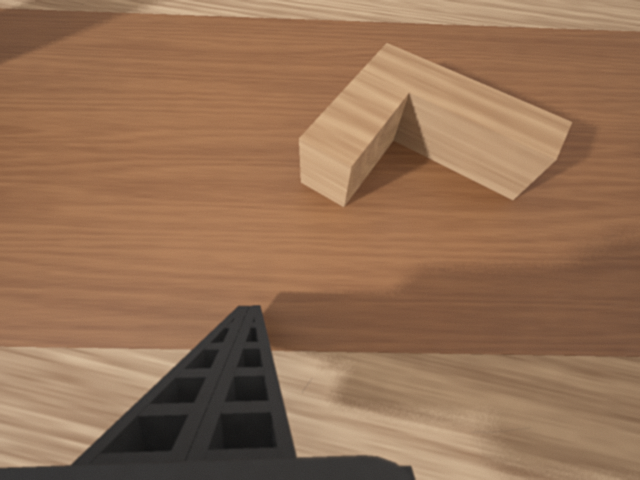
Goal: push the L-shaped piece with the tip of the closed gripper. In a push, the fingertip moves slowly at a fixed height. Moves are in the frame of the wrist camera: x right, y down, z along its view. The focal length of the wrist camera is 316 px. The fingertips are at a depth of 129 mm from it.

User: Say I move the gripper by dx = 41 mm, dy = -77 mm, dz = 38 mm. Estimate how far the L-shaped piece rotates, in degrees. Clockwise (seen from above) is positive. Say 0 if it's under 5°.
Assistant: 14

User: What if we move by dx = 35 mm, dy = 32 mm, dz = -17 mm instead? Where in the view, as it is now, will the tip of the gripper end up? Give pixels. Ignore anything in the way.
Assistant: [339, 426]
